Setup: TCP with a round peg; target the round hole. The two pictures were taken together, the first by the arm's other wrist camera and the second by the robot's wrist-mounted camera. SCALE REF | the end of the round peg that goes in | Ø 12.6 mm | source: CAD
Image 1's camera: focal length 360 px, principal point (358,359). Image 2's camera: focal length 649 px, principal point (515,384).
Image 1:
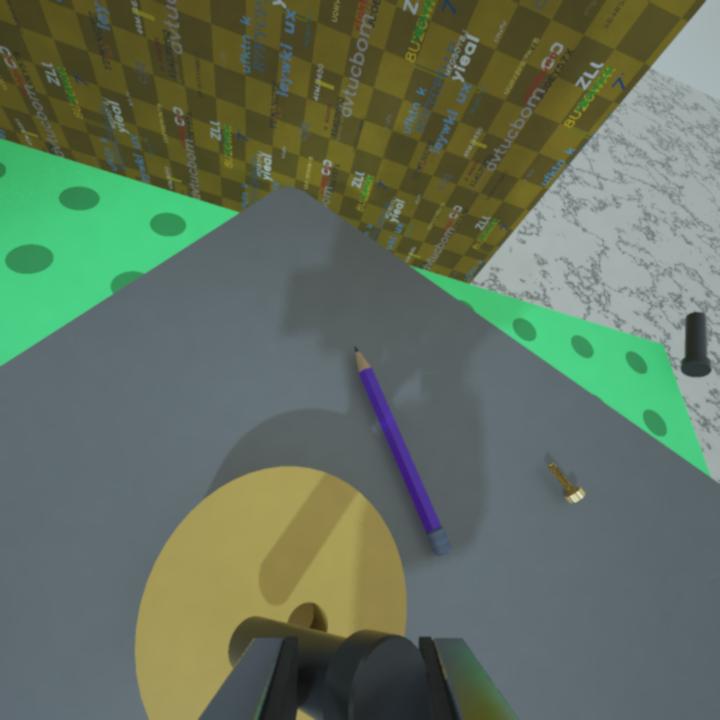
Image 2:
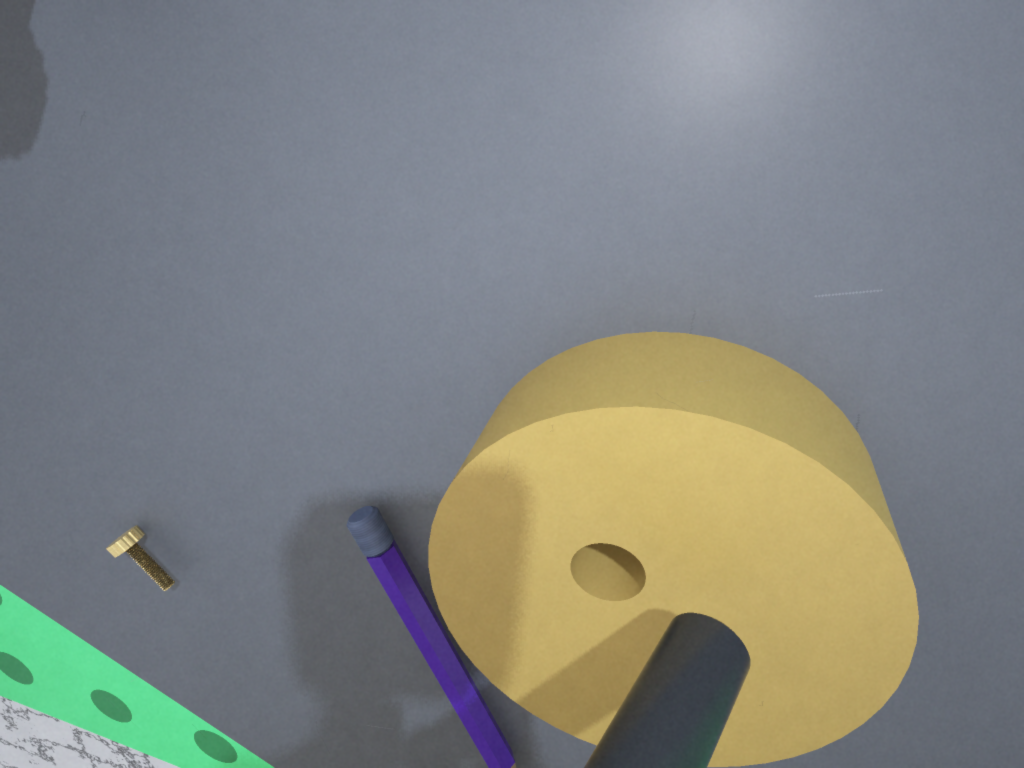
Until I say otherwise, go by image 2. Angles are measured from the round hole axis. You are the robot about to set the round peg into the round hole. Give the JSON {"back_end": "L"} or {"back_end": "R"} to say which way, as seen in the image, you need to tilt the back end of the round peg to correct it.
{"back_end": "R"}
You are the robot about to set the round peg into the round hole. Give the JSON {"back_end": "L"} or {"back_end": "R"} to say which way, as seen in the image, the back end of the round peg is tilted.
{"back_end": "L"}
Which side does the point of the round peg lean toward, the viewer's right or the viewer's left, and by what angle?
The viewer's right, 19°
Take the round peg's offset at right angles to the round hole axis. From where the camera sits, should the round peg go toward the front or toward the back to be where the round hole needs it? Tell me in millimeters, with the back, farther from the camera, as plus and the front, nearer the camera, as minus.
+1.0 mm
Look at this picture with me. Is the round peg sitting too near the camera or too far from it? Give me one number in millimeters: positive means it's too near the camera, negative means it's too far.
+1.0 mm
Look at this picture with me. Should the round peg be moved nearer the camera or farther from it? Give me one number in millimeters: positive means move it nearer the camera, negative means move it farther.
-1.0 mm
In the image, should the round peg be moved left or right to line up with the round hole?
Left
